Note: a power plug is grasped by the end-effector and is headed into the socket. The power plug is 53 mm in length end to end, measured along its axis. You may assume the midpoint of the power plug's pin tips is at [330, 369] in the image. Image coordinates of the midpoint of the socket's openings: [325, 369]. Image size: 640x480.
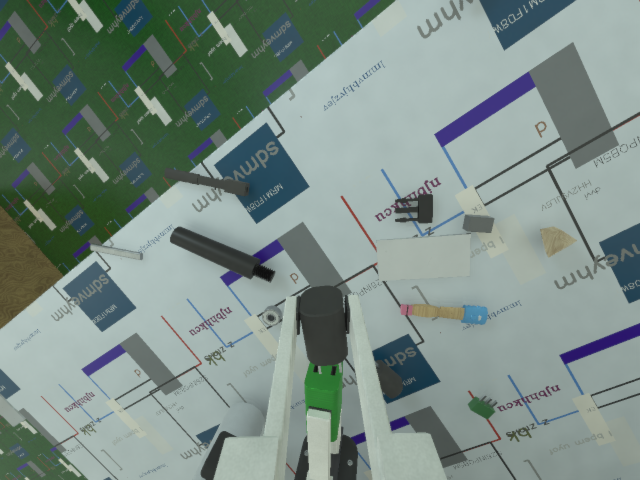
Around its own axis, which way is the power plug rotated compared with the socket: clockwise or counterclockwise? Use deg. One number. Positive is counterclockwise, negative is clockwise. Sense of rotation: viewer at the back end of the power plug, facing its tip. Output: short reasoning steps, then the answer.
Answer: Across its tip, its midline runs from [319, 370] to [341, 368]
Matched to the socket, that would run from [319, 368] to [341, 370]
So it's rolled about 11° counterclockwise
So: +11
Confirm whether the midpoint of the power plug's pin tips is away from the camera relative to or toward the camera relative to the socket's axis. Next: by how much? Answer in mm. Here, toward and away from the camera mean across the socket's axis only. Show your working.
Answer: Tip at [330, 369], socket at [325, 369]
Gap along the axis ≈ 20.2 mm
Pushed straight in, it lands at [330, 391]
Its miss has a component of 22.2 px toward the camera
Scale that way ≈ 1.29 px/mm
Offset = 22.2 / 1.29 = 17.2 mm
So: toward, 17.2 mm
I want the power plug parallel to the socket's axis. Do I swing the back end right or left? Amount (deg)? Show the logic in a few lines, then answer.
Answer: Tip at [330, 369]
50 mm back along its center line: [321, 303]
If it were straight, that would be at [331, 304]
The difference has a component of 9.8 px left
At about 1.81 px/mm, that's 9.8 / 1.81 = 5.4 mm
Its back end leans asin(5.4 / 50) = 6° that way, so its tip points right
So: right, 6 degrees
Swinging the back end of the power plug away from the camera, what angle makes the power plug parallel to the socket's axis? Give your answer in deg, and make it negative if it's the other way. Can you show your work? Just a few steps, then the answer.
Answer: If it were straight, the power plug would be seen about 40° from end-on
It's seen about 42° from end-on
Its back end leans 42 - 40 = 2° away from the camera, so its tip points toward the camera
So: -2
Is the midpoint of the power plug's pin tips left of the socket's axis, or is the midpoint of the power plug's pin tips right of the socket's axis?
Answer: right
